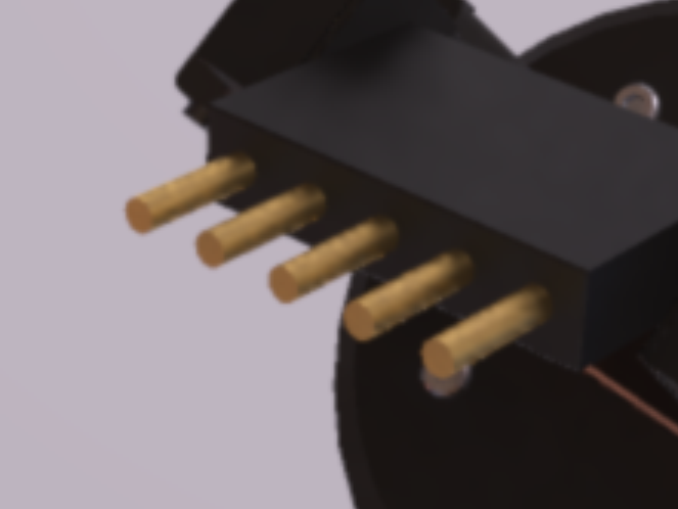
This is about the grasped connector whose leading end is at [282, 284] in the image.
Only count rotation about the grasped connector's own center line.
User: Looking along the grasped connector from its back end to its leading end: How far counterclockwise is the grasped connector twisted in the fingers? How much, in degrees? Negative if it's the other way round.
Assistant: -10
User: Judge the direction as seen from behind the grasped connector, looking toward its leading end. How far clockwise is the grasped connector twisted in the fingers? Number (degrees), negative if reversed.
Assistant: 10
